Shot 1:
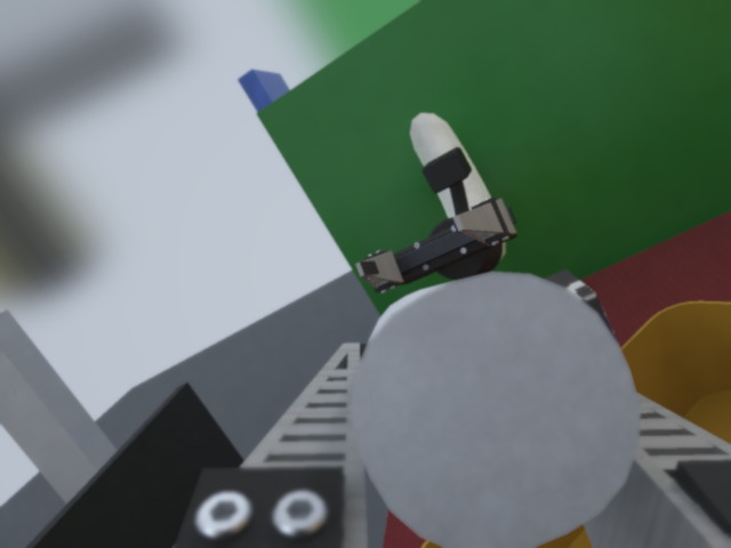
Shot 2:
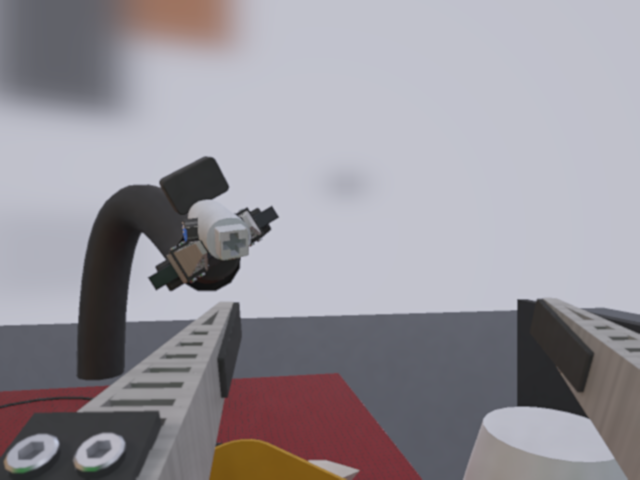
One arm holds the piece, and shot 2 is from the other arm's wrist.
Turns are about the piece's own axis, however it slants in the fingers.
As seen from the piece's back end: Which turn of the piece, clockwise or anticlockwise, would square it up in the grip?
Clockwise
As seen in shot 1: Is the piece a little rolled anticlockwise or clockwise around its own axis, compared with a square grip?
Anticlockwise
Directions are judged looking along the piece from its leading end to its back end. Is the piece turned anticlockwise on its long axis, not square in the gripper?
No
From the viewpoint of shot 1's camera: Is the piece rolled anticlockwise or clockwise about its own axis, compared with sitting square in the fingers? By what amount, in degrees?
Anticlockwise, 23°
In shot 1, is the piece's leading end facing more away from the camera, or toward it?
Away
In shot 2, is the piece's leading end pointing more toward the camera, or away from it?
Toward
